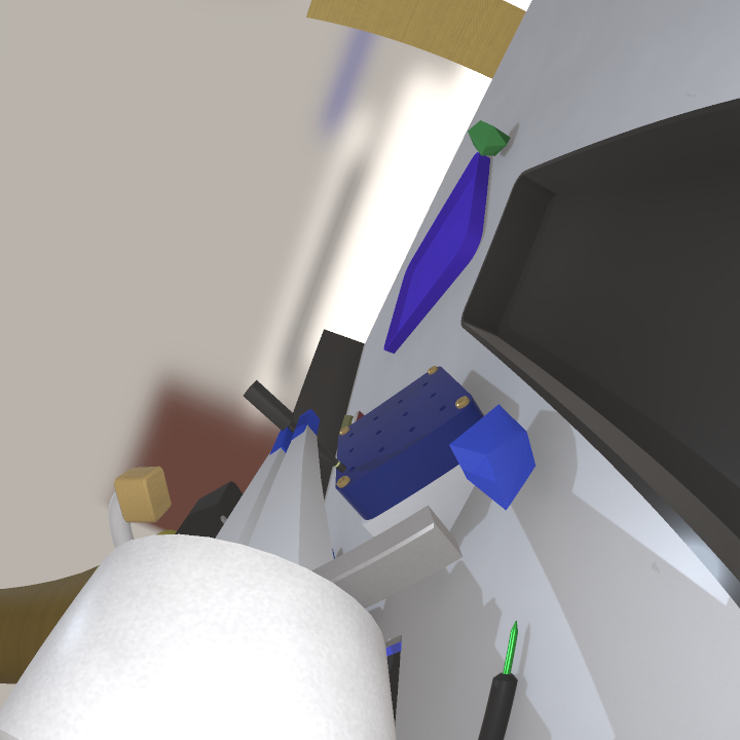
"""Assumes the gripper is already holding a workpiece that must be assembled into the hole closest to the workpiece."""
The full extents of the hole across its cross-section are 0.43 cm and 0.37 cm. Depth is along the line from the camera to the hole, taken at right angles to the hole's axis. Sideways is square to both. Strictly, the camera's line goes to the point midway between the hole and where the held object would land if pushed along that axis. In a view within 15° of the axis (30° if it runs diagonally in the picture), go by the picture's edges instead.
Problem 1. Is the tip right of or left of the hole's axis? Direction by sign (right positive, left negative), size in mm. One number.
-3.2
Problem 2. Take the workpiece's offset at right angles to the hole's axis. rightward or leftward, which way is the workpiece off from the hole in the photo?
leftward
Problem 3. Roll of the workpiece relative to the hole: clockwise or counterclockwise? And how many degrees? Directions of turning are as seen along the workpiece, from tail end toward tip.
Unclear from this view: somewhere between 22° clockwise and 41° counterclockwise. I'd look again from closer, or from another side.
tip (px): (344, 469)
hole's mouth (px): (351, 469)
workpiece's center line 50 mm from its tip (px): (266, 403)
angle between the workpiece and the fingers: 87°
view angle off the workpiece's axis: 68°
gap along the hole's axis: 1.8 mm
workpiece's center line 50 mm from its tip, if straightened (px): (279, 391)
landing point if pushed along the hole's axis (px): (346, 472)
